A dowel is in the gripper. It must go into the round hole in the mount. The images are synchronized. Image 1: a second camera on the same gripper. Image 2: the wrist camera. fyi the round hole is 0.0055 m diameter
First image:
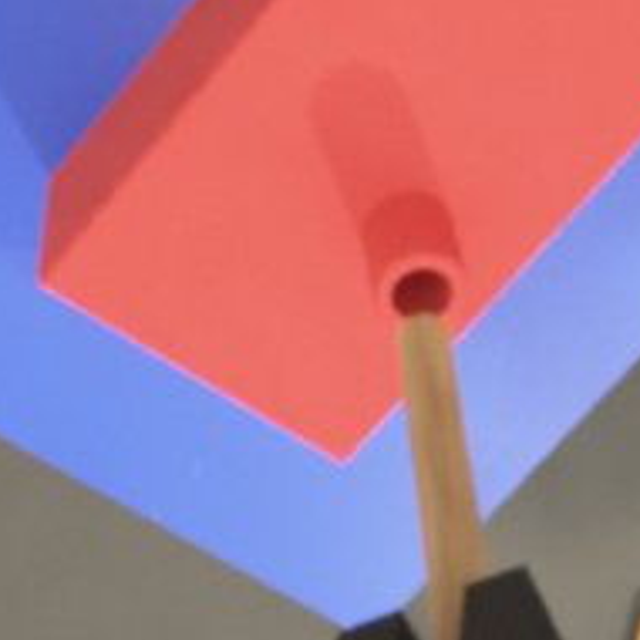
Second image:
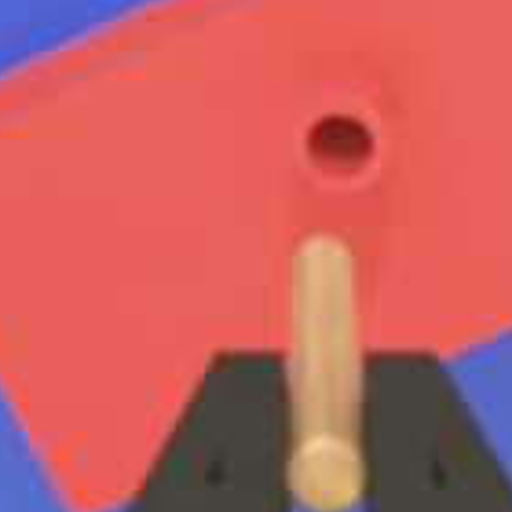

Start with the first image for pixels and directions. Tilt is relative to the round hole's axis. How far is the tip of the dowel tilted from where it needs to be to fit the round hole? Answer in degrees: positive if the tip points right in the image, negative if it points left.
+3°
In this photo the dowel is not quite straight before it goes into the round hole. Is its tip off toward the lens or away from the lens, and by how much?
Toward the lens, 9°
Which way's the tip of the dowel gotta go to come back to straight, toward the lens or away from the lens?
Away
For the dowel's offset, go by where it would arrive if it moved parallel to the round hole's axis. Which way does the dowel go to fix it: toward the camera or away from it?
Away from the camera, 5 mm.
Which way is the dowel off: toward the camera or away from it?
Toward the camera, 5 mm.
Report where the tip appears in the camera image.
(422, 331)
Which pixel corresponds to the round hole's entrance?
(421, 295)
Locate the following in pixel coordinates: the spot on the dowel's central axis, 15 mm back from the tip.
(443, 476)
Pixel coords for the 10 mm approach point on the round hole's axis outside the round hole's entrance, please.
(437, 364)
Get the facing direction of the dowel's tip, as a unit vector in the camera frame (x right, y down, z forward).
[-0.09, -0.53, 0.84]
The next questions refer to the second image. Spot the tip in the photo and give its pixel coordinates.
(323, 264)
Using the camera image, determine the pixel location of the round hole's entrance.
(339, 145)
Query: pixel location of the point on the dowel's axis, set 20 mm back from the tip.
(324, 353)
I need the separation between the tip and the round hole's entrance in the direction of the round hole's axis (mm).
12
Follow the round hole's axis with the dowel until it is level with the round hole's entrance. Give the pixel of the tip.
(334, 201)
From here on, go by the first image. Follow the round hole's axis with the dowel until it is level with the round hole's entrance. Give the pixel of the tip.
(405, 251)
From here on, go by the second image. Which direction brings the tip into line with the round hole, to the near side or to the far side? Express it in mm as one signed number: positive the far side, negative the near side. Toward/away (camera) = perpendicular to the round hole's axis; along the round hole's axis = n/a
-5
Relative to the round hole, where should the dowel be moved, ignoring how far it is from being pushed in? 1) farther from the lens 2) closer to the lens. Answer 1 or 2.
2
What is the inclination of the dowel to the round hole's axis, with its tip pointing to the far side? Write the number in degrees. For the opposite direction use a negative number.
8
